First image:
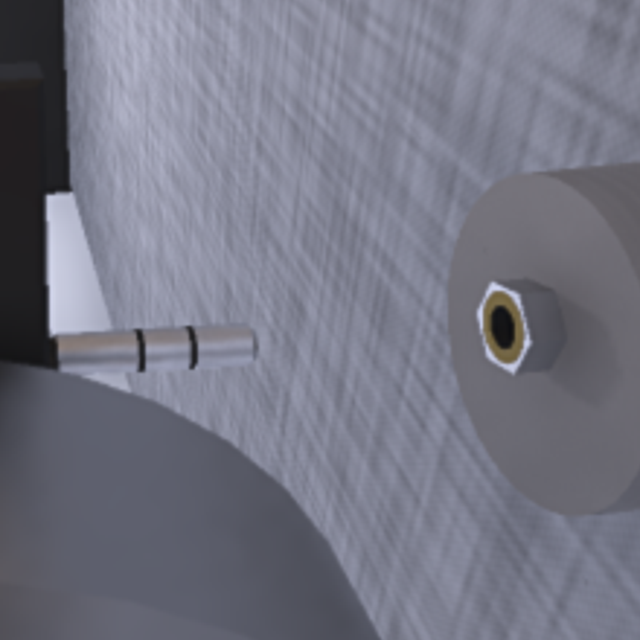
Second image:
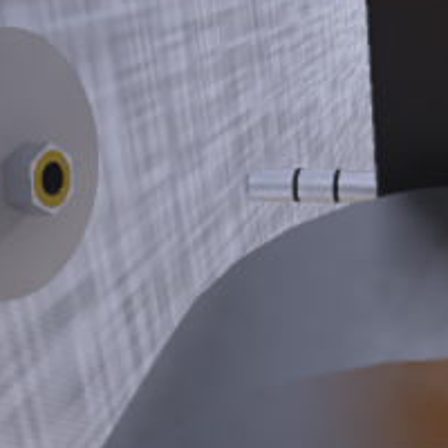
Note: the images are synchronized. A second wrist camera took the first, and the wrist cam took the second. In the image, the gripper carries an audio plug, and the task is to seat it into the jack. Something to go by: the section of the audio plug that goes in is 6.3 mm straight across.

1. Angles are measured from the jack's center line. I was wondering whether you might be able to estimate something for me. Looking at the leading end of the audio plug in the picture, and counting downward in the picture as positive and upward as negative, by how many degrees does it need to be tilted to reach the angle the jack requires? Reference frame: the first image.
-2°
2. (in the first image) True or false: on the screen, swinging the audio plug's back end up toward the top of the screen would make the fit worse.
True
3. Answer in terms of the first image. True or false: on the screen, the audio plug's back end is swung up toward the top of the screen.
True
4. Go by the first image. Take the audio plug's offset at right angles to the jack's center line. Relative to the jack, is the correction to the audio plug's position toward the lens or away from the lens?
Away from the lens
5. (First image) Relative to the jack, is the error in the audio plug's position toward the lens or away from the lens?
Toward the lens
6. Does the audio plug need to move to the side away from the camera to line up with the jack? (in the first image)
Yes
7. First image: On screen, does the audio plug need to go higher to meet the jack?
No
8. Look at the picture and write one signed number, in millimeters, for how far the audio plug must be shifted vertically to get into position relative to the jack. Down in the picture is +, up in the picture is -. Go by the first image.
+1.2 mm
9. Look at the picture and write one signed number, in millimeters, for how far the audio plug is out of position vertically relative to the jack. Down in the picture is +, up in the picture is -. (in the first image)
-1.2 mm
